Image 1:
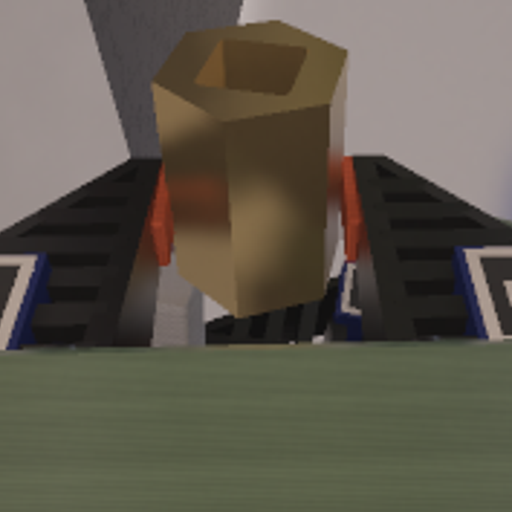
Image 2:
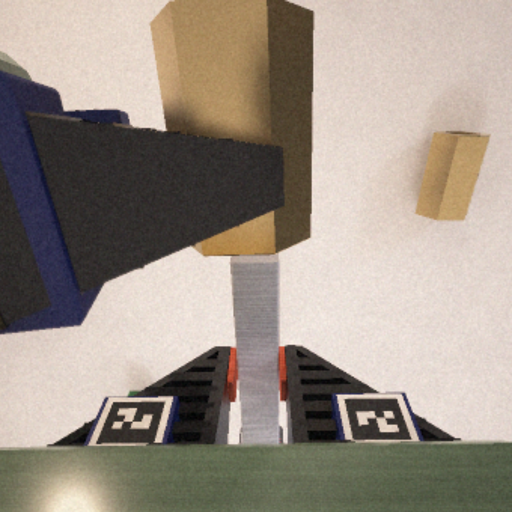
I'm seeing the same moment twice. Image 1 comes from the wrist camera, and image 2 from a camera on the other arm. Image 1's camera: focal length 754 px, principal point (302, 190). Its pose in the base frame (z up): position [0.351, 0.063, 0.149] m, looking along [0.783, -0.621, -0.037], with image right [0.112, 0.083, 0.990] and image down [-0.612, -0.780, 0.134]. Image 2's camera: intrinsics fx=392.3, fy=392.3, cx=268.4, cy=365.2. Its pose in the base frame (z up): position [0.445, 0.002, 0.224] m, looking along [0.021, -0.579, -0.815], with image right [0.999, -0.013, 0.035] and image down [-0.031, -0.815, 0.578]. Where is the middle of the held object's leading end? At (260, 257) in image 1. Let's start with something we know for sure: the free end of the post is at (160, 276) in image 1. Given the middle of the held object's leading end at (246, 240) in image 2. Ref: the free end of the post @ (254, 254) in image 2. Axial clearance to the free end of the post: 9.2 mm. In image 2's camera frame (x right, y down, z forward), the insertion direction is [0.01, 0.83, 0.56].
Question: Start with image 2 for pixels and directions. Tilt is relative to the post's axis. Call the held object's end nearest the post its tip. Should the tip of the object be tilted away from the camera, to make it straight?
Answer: Yes
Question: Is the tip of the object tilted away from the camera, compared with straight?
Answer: No
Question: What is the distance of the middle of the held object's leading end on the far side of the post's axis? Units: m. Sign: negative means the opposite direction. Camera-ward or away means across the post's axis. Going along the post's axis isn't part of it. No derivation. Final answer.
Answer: -0.0182
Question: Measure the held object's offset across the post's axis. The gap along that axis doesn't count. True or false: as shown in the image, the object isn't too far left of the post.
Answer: False
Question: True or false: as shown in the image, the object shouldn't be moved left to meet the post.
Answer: True
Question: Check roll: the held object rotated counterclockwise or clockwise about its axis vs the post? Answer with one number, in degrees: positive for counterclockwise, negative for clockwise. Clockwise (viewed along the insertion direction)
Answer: -4.2
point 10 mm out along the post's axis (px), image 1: (156, 234)
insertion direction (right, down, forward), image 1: [-0.06, 0.78, 0.62]
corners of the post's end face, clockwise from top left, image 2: (233, 247), (277, 247), (279, 262), (229, 263)
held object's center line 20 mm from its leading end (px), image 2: (238, 133)
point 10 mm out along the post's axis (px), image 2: (253, 215)
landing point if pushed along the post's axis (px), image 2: (248, 280)
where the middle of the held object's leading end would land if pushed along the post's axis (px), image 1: (259, 295)
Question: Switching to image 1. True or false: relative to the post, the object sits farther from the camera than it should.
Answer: False
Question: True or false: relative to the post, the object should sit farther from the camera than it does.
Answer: True
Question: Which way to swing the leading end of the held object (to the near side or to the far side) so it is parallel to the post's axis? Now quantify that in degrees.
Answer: 0.9 degrees to the near side
